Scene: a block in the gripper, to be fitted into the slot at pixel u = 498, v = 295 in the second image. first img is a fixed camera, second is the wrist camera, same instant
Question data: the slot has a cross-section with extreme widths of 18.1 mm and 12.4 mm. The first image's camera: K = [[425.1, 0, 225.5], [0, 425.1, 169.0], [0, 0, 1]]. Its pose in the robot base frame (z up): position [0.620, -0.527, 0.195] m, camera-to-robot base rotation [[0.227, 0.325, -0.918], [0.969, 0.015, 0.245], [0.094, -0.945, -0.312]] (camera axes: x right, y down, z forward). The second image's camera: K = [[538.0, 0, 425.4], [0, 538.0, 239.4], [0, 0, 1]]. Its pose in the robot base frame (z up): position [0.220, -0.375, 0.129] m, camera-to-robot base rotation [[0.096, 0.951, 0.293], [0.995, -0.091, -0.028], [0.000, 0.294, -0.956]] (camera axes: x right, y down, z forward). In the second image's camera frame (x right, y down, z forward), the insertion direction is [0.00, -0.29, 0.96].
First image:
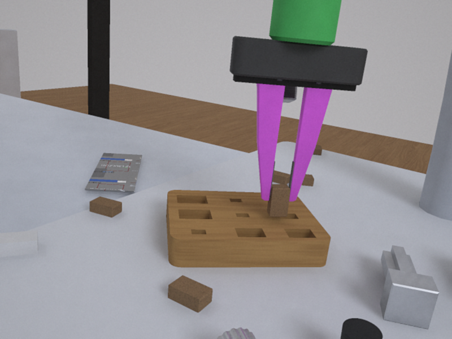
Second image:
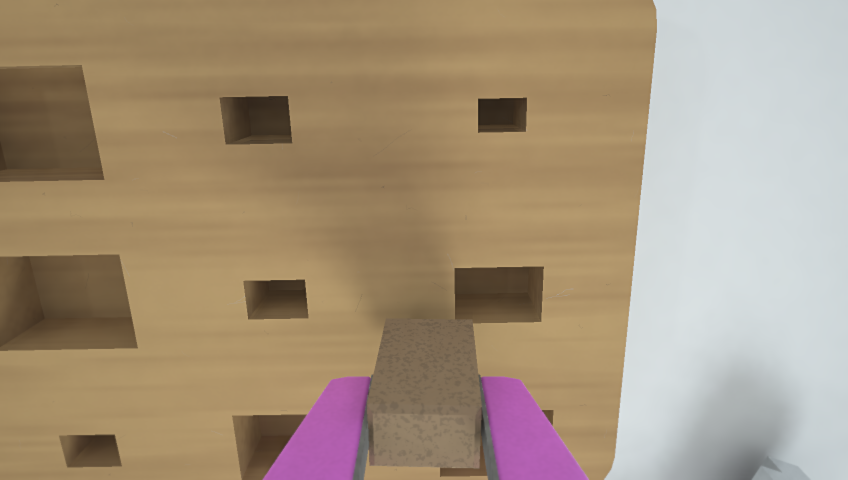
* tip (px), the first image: (276, 214)
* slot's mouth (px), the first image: (288, 216)
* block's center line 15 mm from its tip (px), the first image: (278, 200)
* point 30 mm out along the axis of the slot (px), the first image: (292, 187)
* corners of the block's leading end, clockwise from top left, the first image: (267, 212), (283, 212), (285, 217), (270, 217)
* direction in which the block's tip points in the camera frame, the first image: [-0.07, 0.94, 0.34]
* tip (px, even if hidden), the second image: (429, 342)
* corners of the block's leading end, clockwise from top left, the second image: (391, 320), (467, 321), (466, 363), (392, 361)
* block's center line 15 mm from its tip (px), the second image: (426, 384)
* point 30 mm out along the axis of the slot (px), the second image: (523, 372)
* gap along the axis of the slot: 4.8 mm
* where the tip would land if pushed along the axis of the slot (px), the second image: (429, 331)
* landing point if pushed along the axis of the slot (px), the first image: (276, 219)
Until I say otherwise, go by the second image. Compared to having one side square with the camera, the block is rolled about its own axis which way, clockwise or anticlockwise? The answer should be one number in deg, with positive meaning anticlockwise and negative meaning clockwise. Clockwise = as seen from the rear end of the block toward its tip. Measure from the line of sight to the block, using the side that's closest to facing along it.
3
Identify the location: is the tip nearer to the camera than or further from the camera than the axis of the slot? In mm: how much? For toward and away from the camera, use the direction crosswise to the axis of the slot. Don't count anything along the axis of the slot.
5.7 mm further
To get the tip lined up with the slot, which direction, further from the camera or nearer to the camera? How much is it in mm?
5.7 mm nearer
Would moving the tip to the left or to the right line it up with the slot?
right
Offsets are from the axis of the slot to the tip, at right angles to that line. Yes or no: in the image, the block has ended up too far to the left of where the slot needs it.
Yes
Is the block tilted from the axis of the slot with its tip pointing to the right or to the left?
right
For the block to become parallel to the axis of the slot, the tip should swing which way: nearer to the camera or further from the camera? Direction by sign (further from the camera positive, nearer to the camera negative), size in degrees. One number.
1
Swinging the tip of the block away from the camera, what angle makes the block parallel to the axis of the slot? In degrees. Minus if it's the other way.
1
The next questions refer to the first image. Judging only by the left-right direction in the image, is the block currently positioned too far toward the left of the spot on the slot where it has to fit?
Yes
